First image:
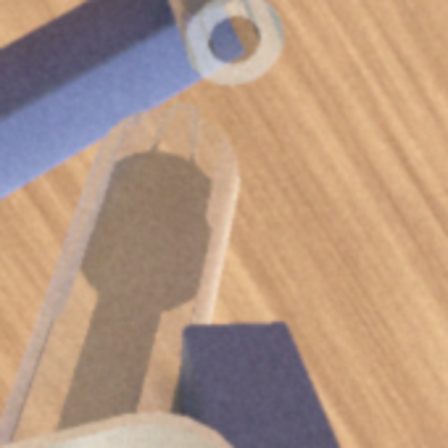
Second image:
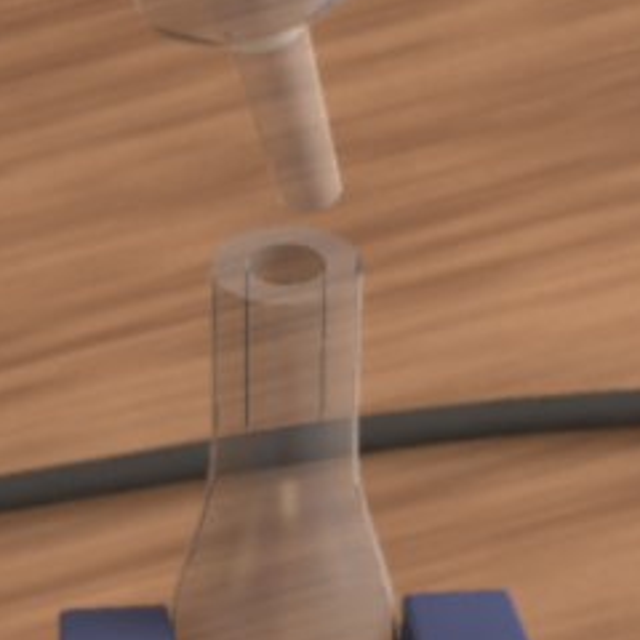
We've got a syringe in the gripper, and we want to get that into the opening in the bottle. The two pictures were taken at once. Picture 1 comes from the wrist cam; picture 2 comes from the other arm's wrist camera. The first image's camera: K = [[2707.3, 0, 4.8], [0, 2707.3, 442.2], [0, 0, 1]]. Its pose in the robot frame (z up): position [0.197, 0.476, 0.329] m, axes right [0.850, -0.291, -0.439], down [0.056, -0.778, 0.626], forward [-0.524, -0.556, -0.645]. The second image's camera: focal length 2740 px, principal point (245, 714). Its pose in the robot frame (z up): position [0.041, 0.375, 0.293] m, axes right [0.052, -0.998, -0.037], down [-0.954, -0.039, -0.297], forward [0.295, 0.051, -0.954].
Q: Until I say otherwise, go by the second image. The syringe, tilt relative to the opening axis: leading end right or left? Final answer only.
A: Right

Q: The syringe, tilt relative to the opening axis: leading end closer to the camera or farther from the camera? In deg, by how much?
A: 10° farther

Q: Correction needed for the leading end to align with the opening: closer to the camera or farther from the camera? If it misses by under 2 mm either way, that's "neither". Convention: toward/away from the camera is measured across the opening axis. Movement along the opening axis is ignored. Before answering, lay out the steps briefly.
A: The second image: leading end at (310, 193), opening at (285, 264)
The first image: leading end at (182, 121), opening at (234, 40)
Let g be the gap along the axis, d the offset away from the second image's camera, and s the offset to the right in the second image
s ≈ 1.2 mm
In the second image it looks 3.2 mm out along the axis: 0.86 g + 0.51 d = 3.2
In the first image it looks -5.6 mm across the axis (right is positive): 1.0 d - 0.02 s = -5.6
Solving: g = 7.0 mm, d = -5.6 mm
Answer: Farther
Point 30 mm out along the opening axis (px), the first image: (305, 236)
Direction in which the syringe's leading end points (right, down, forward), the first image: [0.15, -0.42, 0.90]
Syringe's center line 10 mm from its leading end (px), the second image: (262, 16)
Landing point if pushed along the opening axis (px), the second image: (308, 325)
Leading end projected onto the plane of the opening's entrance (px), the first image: (168, 78)

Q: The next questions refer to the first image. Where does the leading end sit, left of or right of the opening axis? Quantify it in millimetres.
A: 5.6 mm left

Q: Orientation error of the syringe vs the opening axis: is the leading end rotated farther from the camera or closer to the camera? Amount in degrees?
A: 13° farther

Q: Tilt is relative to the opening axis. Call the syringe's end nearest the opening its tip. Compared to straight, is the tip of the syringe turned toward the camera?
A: No
